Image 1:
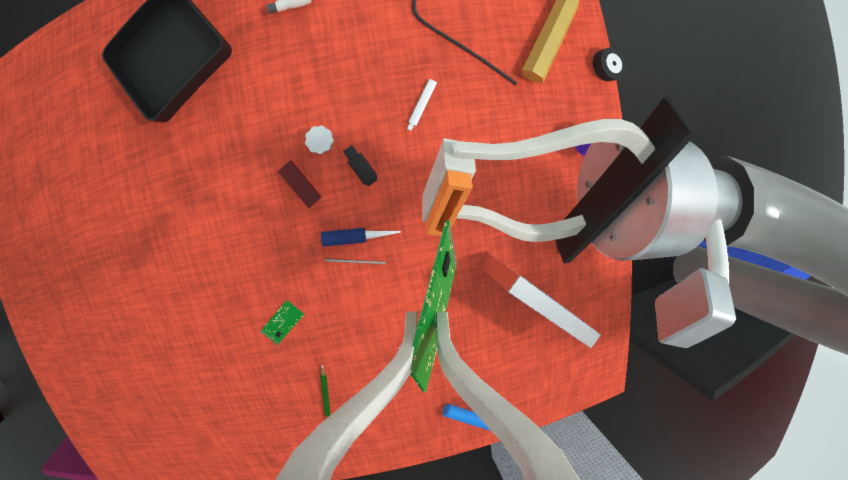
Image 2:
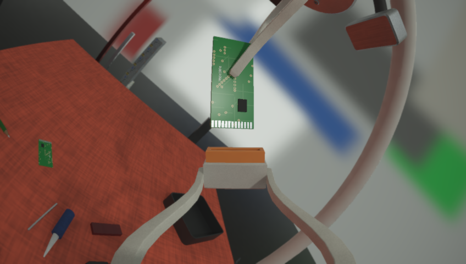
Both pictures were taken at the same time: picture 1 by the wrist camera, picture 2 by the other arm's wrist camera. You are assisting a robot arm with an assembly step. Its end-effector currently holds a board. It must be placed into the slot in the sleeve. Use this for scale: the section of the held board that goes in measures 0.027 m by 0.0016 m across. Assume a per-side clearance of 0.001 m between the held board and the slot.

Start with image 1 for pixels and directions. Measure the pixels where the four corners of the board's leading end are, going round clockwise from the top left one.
(445, 220), (449, 220), (457, 262), (453, 261)

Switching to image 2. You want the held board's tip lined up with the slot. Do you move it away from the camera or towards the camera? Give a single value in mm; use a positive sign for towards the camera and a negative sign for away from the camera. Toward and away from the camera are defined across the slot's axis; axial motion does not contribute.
-1.6

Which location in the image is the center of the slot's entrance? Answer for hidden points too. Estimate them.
(235, 149)

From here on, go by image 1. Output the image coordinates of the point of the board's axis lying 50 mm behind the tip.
(421, 364)

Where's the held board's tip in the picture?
(451, 242)

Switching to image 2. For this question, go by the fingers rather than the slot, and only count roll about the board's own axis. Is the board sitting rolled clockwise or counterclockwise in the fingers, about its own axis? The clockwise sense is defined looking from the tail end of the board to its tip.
Counterclockwise

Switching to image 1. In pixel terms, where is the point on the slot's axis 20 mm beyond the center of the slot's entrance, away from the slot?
(449, 255)

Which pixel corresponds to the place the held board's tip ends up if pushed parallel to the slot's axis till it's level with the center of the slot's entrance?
(450, 215)

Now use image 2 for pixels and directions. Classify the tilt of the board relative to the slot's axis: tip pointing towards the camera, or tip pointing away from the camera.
Towards

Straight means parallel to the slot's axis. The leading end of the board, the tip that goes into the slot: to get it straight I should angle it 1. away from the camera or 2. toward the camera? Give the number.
1

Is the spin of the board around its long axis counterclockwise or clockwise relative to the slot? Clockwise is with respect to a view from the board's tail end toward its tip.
Counterclockwise

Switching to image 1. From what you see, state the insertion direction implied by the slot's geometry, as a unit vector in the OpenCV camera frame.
[0.00, -0.84, 0.54]

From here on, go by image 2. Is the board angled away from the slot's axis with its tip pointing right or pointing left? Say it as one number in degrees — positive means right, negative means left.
0

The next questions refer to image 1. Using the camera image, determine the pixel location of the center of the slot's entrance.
(447, 213)

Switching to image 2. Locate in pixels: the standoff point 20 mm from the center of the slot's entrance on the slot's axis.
(235, 116)

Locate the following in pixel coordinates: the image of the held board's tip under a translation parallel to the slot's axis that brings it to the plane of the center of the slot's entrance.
(232, 149)

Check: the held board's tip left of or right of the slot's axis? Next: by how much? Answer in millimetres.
Left, 1.6 mm

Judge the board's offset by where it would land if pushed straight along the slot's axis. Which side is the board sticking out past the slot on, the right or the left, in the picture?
left

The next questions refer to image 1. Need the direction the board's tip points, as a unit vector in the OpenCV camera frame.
[0.23, -0.79, 0.57]

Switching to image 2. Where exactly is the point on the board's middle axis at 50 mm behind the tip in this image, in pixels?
(233, 48)

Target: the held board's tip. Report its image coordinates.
(232, 128)

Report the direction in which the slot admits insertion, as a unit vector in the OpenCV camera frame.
[-0.01, 0.98, 0.19]

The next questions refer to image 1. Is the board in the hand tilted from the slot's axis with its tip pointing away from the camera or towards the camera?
Away

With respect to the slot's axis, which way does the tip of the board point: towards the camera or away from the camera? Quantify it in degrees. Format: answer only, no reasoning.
Away, 4 degrees

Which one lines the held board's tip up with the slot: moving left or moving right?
Left

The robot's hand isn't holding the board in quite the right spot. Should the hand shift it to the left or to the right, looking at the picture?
It should shift it to the left.
